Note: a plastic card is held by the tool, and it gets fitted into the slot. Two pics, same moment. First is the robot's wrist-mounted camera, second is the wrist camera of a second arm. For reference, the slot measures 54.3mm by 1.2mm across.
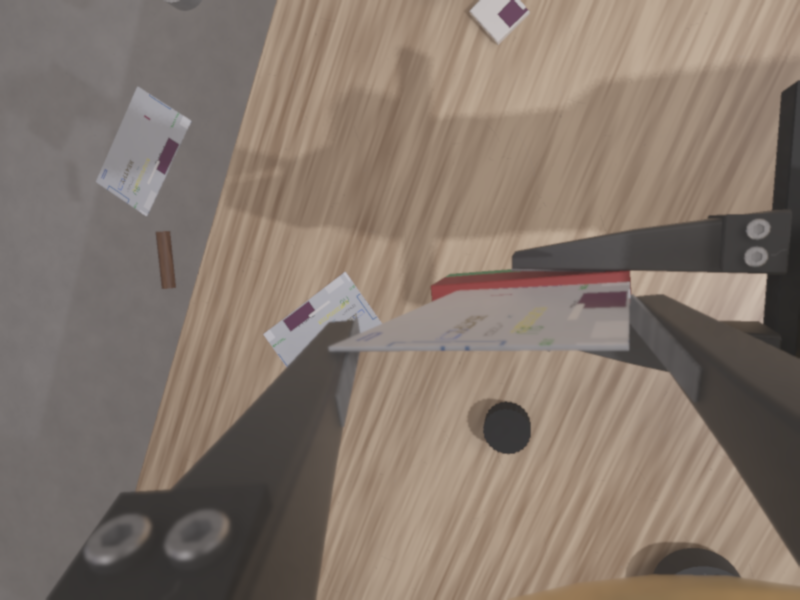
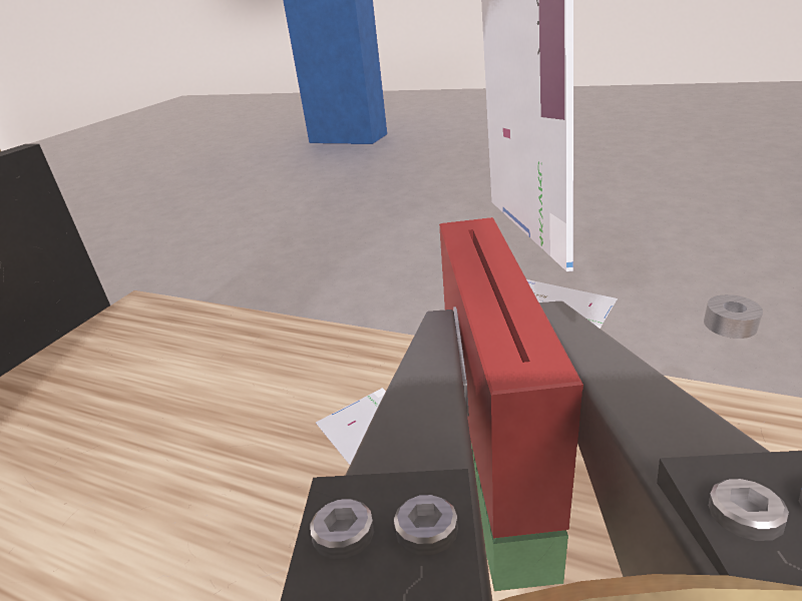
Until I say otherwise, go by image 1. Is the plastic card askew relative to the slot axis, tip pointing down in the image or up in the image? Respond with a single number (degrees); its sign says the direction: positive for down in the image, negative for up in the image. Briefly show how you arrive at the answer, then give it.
Tip at [538, 288]
50 mm back along its center line: [505, 314]
If it were straight, that would be at [543, 311]
The difference has a component of 4.6 px down in the image
At about 4.24 px/mm, that's 4.6 / 4.24 = 1.1 mm
Its tail end leans asin(1.1 / 50) = 1° that way, so its tip points up in the image
Answer: -1

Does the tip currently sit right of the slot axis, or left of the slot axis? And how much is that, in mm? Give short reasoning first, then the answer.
Tip at [538, 288], slot at [527, 299]
Gap along the axis ≈ 12.9 mm
Pushed straight in, it lands at [537, 284]
Its miss has a component of 9.5 px right
Scale that way ≈ 2.99 px/mm
Offset = 9.5 / 2.99 = 3.2 mm
Answer: Right, 3.2 mm

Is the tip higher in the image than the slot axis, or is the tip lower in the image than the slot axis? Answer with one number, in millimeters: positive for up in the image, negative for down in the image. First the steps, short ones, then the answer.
Tip at [538, 288], slot at [527, 299]
Gap along the axis ≈ 12.9 mm
Pushed straight in, it lands at [537, 284]
Its miss has a component of 15.4 px up in the image
Scale that way ≈ 2.88 px/mm
Offset = 15.4 / 2.88 = 5.3 mm
Answer: 5.3

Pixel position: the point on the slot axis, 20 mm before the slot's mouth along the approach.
[527, 307]

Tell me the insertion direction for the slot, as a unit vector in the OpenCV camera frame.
[0.22, -0.13, 0.97]

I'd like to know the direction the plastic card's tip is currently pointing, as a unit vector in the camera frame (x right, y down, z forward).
[0.39, -0.14, 0.91]

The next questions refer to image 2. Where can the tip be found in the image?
[522, 228]

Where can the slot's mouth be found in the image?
[492, 282]

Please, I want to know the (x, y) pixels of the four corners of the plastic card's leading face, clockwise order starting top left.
[492, 204], [496, 203], [569, 269], [563, 269]

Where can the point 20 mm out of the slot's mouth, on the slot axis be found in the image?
[491, 189]

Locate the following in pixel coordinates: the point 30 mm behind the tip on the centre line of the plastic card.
[516, 55]

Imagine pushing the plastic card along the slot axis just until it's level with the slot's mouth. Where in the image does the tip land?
[521, 288]
